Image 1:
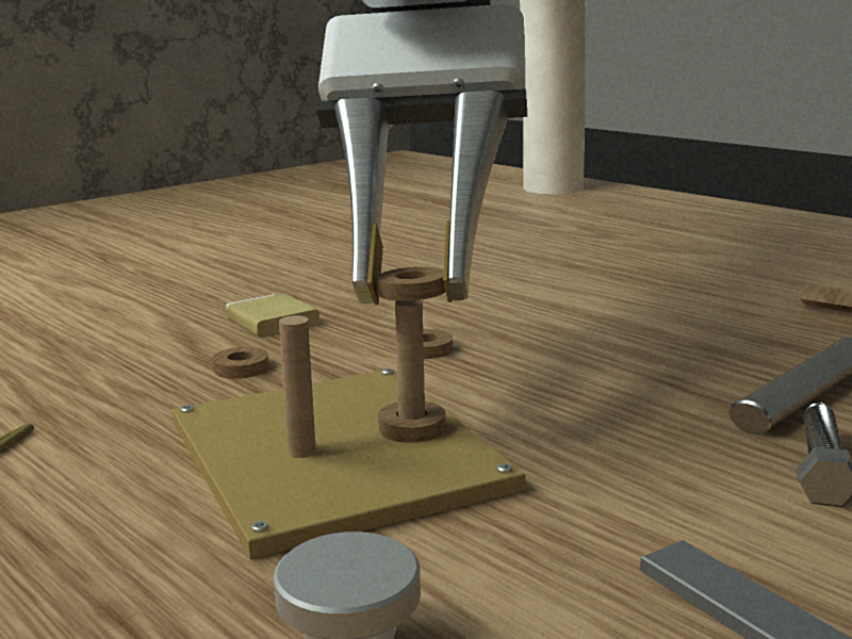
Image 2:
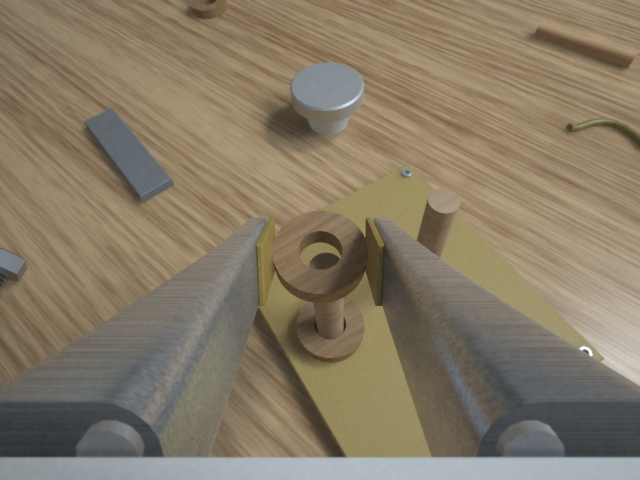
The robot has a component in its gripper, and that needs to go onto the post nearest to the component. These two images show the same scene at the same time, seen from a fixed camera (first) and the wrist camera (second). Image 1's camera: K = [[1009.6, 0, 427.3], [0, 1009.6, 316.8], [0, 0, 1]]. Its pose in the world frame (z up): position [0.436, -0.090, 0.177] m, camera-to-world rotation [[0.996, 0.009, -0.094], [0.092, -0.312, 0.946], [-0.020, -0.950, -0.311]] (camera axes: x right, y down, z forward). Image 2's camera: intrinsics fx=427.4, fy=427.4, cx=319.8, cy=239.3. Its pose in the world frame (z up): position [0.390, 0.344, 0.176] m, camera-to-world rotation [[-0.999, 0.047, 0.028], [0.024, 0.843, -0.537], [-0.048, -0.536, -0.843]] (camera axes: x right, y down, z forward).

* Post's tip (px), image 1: [408, 302]
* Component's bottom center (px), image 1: [412, 291]
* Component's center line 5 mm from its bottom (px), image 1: [411, 279]
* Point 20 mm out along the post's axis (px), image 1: [407, 252]
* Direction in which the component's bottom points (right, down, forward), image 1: [0.06, 0.96, 0.27]
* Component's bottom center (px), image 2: [320, 260]
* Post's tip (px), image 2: [325, 267]
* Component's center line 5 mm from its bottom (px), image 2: [320, 252]
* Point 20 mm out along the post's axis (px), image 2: [323, 231]
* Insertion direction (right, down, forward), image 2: [0.05, 0.54, 0.84]
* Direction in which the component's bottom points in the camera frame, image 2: [0.00, 0.51, 0.86]
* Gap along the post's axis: 4.2 mm
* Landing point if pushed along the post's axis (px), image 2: [320, 267]
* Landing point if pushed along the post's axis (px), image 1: [412, 302]

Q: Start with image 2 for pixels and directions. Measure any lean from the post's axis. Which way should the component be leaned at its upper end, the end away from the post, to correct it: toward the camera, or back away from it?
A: Back away from it

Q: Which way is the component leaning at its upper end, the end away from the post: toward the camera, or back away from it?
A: Toward the camera

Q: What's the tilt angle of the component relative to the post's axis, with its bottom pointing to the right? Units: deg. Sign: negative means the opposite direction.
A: -3

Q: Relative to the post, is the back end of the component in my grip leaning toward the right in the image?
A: Yes

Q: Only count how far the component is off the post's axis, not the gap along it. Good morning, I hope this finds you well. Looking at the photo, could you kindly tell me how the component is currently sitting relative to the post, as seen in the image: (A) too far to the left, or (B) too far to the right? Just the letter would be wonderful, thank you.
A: A

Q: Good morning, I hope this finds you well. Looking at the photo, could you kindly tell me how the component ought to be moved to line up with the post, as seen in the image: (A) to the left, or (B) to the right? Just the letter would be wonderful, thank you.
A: B
